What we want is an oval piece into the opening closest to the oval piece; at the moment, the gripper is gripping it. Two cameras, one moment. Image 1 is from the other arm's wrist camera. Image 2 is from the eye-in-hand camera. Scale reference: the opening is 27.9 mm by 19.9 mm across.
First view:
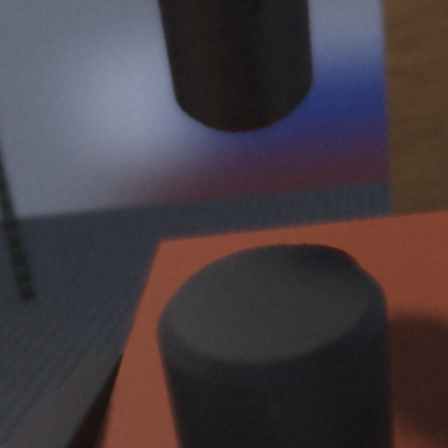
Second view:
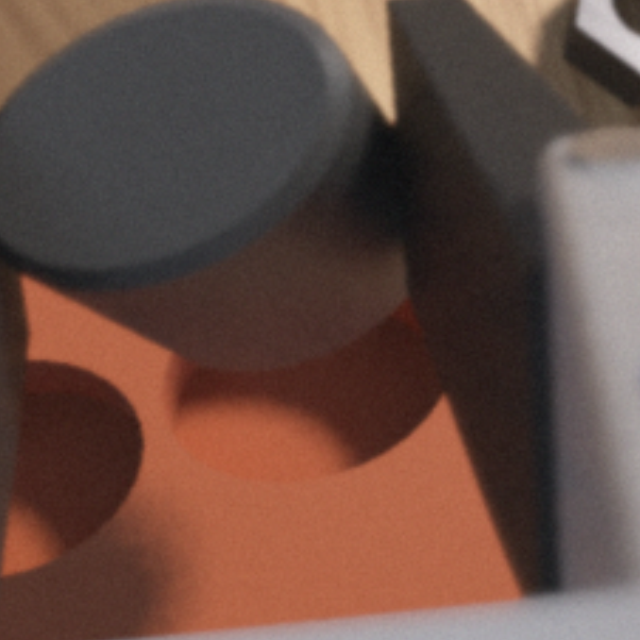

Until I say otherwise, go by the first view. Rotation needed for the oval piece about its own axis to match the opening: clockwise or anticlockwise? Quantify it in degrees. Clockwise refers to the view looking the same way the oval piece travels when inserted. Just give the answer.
clockwise, 0.5°
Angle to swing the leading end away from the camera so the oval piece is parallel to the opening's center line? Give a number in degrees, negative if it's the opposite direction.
-13.9
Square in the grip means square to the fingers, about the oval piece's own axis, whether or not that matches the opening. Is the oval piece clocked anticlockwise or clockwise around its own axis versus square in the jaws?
anticlockwise
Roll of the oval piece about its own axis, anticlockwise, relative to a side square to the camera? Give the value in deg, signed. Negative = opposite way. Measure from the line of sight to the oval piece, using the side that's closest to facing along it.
-2.8
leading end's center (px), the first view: (244, 89)
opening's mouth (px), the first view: (291, 276)
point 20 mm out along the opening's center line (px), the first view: (276, 133)
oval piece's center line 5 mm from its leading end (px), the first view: (239, 50)
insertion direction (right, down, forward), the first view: [0.11, 0.84, 0.52]
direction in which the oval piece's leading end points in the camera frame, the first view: [0.09, 0.69, 0.71]
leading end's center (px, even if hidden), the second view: (287, 255)
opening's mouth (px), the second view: (306, 372)
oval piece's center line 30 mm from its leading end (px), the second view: (173, 157)
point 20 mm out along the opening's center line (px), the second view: (303, 313)
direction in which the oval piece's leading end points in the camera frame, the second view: [0.34, 0.23, 0.91]
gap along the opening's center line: 25.9 mm
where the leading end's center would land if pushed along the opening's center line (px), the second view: (293, 339)
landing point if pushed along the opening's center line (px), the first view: (268, 279)
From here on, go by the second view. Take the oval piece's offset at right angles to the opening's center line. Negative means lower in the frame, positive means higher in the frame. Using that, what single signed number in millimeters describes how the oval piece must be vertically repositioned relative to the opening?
-3.2 mm
